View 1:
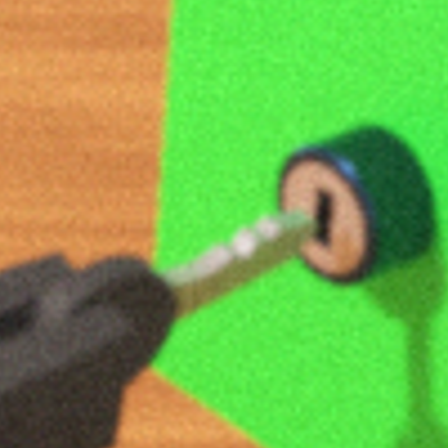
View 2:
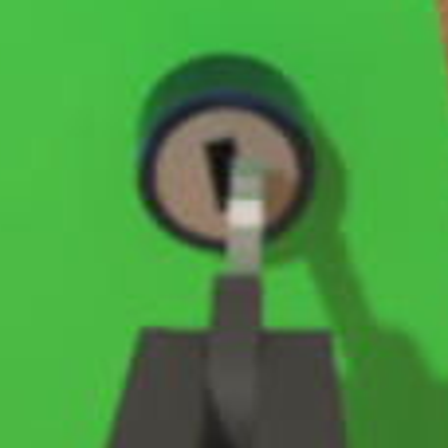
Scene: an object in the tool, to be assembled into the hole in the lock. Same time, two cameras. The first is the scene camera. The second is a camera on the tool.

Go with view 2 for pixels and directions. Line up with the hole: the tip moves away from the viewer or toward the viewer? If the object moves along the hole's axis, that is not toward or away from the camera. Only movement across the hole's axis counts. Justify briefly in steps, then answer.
View 2: tip at (248, 166), hole at (226, 175)
View 1: tip at (307, 220), hole at (323, 218)
Let g be the gap along the axis, d the offset away from view 2's camera, and s the offset to the right in view 2
s ≈ 2.1 mm
In view 2 it looks -0.6 mm out along the axis: 0.42 g + 0.91 d - 0.01 s = -0.6
In view 1 it looks 1.7 mm out along the axis: 0.79 g + 0.45 d - 0.4 s = 1.7
Solving: g = 4.9 mm, d = -2.9 mm
=> Away

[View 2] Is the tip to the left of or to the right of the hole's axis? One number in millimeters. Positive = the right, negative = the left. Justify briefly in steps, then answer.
Tip at (248, 166), hole at (226, 175)
Gap along the axis ≈ 5.0 mm
Pushed straight in, it lands at (247, 144)
Its miss has a component of 22.8 px to the right
Scale that way ≈ 10.69 px/mm
Offset = 22.8 / 10.69 = 2.1 mm
=> 2.1

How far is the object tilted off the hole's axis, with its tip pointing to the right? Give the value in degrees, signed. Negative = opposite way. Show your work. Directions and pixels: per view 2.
Tip at (248, 166)
30 mm back along its center line: (236, 408)
If it were straight, that would be at (262, 332)
The difference has a component of 30.6 px to the left
At about 13.05 px/mm, that's 30.6 / 13.05 = 2.3 mm
Its rear end leans asin(2.3 / 30) = 4° that way, so its tip points to the right
=> 4

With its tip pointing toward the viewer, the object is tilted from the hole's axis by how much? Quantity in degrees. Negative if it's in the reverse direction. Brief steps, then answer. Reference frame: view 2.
If it were straight, the object would be seen about 25° from end-on
It's seen about 39° from end-on
Its rear end leans 39 - 25 = 14° away from the viewer, so its tip points toward the viewer
=> 14

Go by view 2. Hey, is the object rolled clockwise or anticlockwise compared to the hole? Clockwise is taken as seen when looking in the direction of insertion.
Clockwise

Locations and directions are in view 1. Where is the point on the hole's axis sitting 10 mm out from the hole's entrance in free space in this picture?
(257, 244)

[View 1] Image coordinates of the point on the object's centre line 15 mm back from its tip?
(198, 278)

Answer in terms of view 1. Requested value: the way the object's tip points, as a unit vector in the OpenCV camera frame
[0.86, -0.43, 0.27]

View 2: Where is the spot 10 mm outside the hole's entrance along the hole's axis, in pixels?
(228, 222)

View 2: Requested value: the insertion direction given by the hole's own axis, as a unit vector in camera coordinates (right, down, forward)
[-0.03, -0.39, 0.92]

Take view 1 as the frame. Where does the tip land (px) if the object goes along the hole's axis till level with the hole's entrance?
(340, 207)
